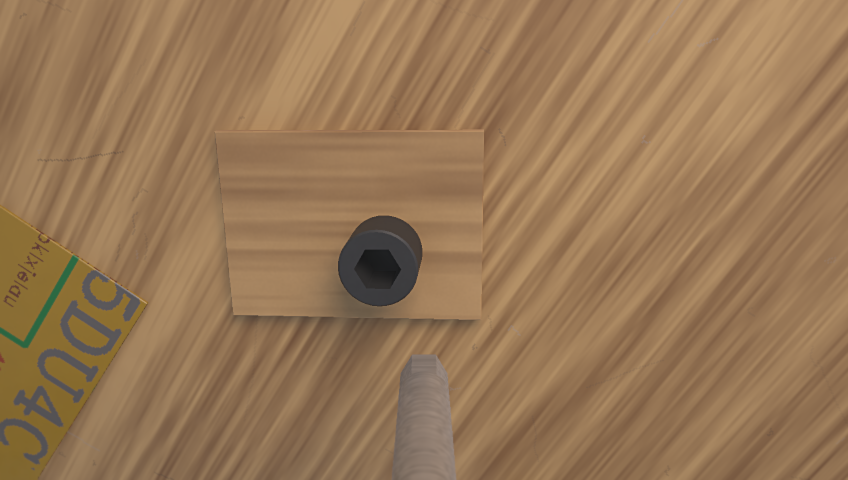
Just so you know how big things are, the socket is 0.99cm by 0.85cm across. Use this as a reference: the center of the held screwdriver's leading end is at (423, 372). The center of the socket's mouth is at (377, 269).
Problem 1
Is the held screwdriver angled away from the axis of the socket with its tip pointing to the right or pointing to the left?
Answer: Left

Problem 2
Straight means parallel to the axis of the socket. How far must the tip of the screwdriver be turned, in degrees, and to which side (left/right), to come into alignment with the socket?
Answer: 3 degrees, right

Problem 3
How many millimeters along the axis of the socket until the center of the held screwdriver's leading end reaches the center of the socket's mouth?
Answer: 8.4 mm

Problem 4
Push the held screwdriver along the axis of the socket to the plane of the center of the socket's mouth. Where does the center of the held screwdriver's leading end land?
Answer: (426, 353)

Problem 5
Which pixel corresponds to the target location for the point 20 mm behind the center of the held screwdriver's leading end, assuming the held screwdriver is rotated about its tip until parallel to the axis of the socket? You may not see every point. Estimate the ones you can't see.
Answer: (415, 427)

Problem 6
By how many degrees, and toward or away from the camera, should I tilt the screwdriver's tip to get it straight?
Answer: 5 degrees, toward the camera.

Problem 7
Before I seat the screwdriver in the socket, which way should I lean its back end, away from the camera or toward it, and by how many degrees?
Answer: Away from the camera, by 5 degrees.

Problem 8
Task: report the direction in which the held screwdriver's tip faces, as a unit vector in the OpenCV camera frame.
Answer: [0.00, -0.22, 0.97]

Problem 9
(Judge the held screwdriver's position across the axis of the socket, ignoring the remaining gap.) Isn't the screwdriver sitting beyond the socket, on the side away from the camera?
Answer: Yes

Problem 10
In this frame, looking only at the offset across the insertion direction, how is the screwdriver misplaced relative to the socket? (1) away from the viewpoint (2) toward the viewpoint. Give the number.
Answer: 1
